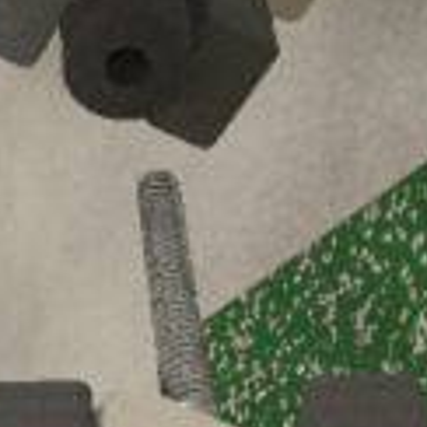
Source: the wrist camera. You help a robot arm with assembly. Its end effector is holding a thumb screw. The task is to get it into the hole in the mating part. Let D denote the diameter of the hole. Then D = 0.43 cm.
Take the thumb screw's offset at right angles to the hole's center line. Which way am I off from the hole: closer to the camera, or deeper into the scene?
Deeper into the scene.
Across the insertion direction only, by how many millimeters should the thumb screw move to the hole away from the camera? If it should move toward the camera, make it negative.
-5.9 mm
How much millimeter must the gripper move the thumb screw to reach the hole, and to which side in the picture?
1.6 mm to the left
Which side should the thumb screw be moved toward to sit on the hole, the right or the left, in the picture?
left
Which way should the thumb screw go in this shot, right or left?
It should go left.
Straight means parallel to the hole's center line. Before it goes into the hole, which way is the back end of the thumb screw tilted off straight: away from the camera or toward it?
The back end is tilted 5° toward the camera.
